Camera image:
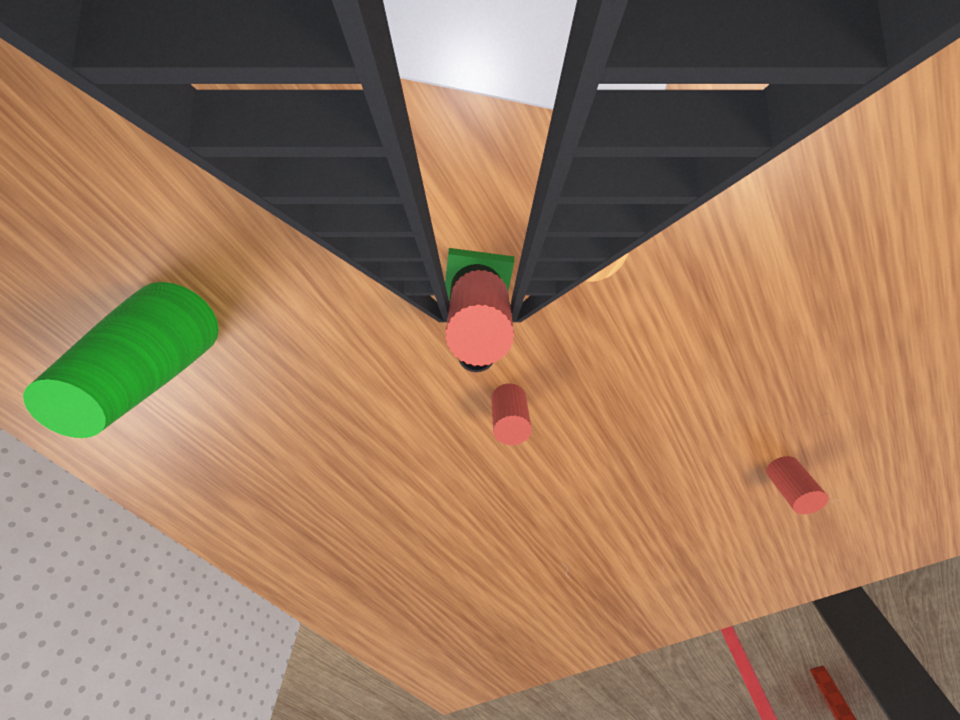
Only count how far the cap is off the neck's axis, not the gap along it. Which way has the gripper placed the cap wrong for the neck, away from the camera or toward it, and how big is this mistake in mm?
Toward the camera, 25.9 mm.
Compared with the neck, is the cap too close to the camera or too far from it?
Too close
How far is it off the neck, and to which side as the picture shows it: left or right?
1.2 mm to the right
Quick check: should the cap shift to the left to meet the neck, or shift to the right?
It should shift to the left.
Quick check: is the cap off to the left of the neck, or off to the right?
It's off to the right.
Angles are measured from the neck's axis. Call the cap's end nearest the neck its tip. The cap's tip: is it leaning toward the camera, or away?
away
